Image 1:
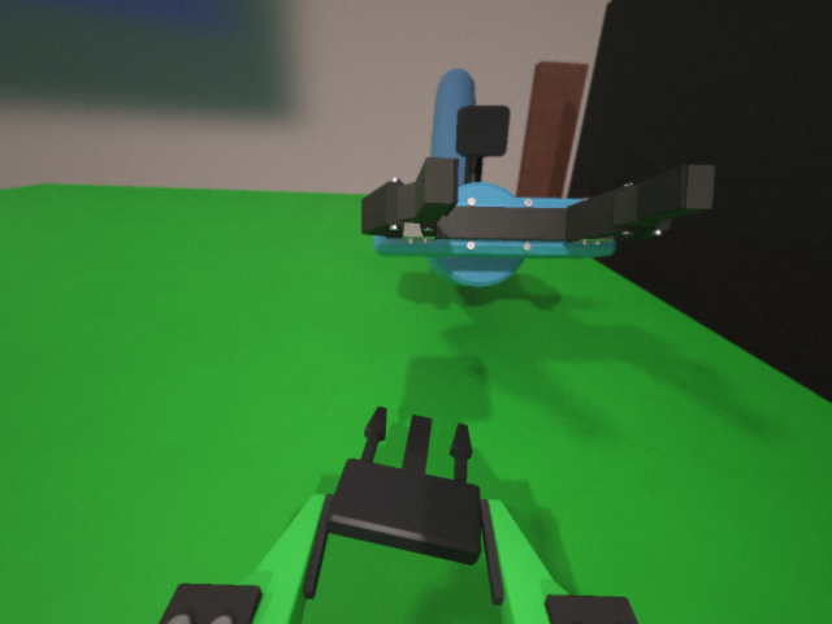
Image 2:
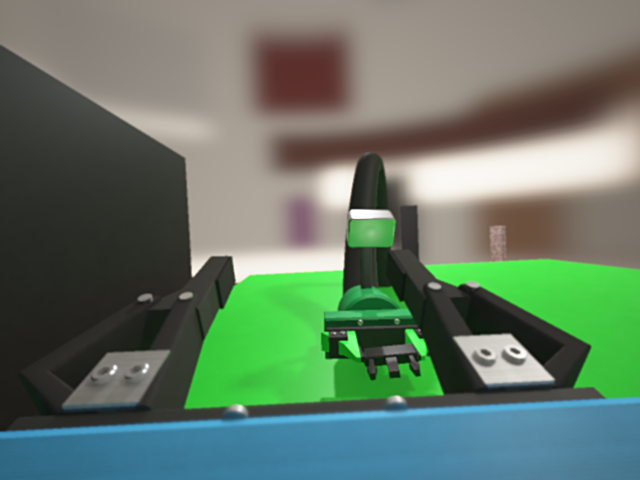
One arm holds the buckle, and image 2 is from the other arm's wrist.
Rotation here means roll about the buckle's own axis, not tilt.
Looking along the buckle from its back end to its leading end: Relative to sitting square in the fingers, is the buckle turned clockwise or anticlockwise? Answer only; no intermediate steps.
clockwise

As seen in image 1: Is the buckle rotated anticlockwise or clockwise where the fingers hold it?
clockwise

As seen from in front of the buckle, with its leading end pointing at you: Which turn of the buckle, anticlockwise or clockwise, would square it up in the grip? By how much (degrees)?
6 deg clockwise

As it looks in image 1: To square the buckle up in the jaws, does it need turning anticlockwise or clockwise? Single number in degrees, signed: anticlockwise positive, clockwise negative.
6

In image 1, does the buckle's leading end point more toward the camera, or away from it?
away

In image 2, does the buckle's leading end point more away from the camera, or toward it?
toward
